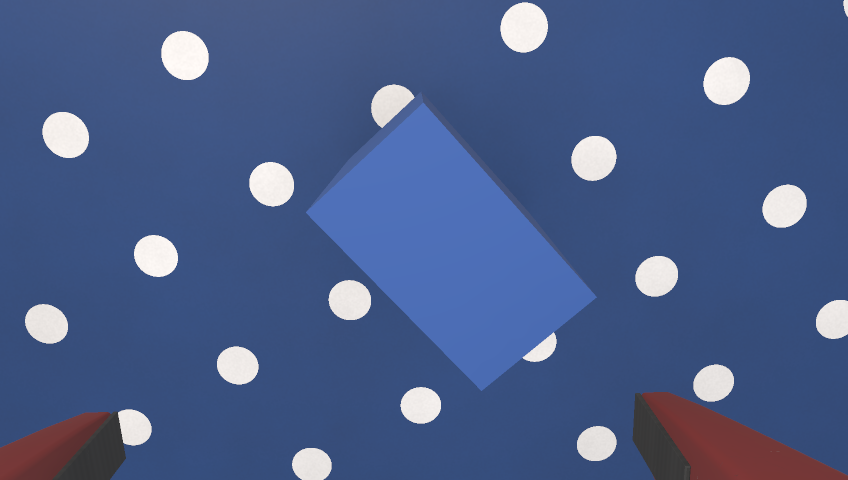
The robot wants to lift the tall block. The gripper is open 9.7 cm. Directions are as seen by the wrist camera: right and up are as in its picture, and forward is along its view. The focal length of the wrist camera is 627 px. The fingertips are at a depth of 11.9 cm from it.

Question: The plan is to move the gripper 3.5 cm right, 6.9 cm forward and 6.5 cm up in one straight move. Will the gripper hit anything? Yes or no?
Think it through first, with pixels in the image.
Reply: Path of the gripper's tip: (377, 425) to (513, 140)
Height above the table: 7.3 cm to -1.0 cm
After 7.7 cm, the body of the gripper hits the tall block at (322, 228).
Answer: Yes

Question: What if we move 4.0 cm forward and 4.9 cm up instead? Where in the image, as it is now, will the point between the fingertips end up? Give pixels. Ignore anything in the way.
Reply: (389, 183)

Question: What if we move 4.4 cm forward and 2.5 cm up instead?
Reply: (390, 281)

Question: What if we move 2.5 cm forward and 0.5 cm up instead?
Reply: (385, 369)
